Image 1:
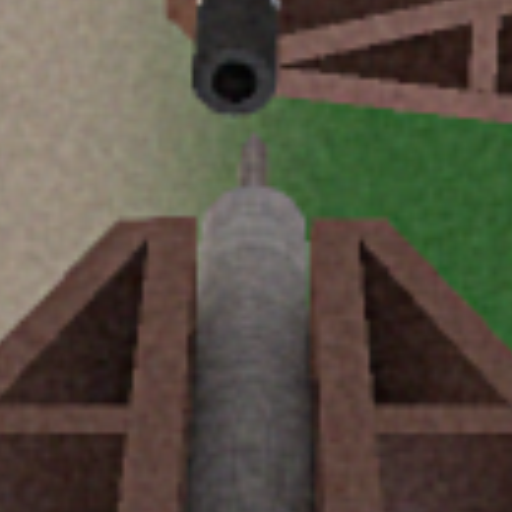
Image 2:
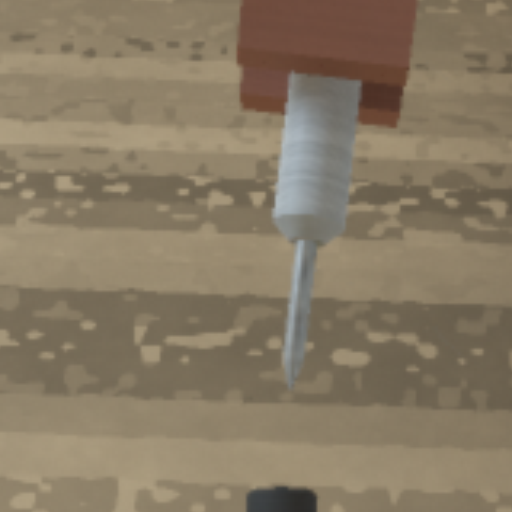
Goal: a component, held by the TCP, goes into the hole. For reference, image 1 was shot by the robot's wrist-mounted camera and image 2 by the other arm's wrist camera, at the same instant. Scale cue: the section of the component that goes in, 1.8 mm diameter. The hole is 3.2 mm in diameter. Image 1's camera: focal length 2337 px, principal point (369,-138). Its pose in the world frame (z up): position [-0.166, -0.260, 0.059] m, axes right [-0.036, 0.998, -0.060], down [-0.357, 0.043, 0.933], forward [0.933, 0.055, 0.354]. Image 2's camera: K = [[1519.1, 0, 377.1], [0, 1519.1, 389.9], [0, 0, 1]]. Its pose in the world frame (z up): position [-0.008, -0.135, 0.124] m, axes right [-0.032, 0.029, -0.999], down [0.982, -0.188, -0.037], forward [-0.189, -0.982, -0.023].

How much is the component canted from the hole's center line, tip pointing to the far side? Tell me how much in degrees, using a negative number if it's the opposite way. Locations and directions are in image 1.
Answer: 6

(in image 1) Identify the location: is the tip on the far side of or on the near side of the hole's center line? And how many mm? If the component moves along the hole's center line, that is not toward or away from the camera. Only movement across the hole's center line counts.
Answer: 0.6 mm to the near side

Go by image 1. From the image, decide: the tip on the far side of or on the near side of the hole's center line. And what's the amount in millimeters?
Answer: 0.6 mm to the near side

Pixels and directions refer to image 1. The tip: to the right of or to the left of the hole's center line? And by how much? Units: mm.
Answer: 1.4 mm right

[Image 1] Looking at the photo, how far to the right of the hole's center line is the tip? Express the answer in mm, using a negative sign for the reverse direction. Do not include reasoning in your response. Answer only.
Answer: 1.4
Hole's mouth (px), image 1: (234,81)
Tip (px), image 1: (254,135)
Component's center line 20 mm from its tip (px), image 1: (253,279)
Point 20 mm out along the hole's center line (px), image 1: (228,241)
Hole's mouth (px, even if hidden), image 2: (282,490)
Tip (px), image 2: (289,389)
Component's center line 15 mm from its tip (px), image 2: (309,216)
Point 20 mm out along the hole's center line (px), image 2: (284,256)
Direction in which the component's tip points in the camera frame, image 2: [-0.10, 0.98, -0.19]
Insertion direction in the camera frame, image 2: [0.00, 0.98, -0.19]
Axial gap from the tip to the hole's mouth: 8.2 mm
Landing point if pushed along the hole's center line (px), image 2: (288,488)
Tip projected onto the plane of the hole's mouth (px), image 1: (256,74)

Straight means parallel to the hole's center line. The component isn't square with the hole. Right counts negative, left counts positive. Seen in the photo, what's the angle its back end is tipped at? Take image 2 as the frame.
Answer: -6°

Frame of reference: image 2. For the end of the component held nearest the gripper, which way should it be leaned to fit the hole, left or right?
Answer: left
